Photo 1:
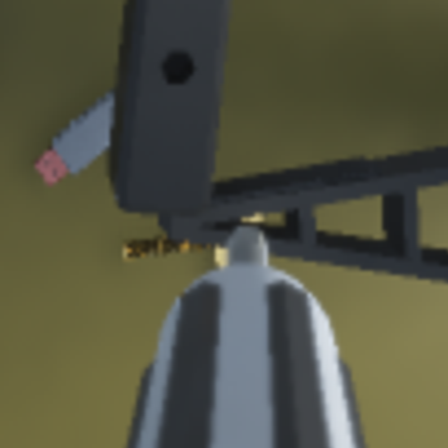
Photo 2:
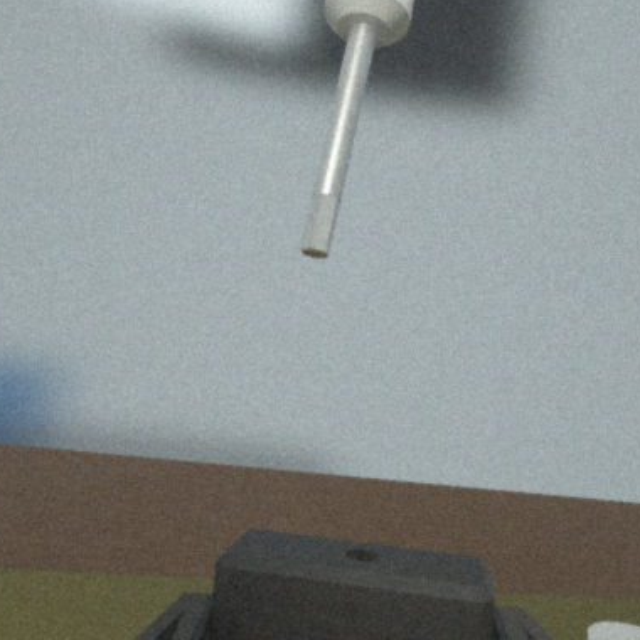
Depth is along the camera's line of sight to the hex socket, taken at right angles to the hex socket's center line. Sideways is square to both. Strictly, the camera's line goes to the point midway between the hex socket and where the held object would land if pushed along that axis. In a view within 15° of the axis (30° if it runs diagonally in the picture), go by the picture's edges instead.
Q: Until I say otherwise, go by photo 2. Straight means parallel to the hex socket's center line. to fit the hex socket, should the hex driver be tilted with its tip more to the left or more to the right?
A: right
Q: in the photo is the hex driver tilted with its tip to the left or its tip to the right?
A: left
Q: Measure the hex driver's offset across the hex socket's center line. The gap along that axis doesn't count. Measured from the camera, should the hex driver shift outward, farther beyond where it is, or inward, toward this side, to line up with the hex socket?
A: Outward
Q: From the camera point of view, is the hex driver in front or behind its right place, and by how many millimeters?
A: In front, 1 mm
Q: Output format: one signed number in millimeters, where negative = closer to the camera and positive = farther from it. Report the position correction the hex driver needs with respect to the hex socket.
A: 1
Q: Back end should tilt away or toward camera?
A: toward
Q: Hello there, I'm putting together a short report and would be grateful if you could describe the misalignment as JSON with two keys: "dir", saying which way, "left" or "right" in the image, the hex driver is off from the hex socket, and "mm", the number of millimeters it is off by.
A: {"dir": "left", "mm": 10}
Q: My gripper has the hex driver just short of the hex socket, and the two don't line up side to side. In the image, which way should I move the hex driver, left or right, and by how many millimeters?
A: Right, 10 mm
